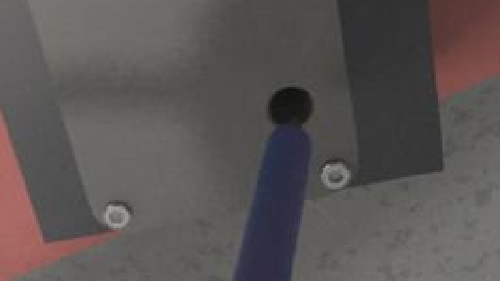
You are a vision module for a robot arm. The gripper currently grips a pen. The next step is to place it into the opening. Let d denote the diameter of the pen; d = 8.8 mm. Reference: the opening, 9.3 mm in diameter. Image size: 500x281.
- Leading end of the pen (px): (295, 118)
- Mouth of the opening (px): (291, 108)
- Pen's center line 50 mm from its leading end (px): (269, 244)
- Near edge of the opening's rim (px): (287, 88)
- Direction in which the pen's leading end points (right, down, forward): [0.17, -0.51, 0.84]
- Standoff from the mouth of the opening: 8 mm
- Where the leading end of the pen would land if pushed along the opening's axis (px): (291, 102)
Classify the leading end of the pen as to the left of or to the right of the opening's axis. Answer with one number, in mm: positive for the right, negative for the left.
0
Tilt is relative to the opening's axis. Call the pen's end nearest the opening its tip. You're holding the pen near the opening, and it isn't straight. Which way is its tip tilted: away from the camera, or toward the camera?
away
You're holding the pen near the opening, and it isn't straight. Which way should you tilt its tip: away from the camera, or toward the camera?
toward
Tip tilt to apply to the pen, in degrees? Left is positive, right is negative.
+9°
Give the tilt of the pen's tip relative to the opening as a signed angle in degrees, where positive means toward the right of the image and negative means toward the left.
+9°
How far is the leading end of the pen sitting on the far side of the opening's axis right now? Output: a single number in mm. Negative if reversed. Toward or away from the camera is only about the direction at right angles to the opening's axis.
-1
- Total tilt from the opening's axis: 10 degrees
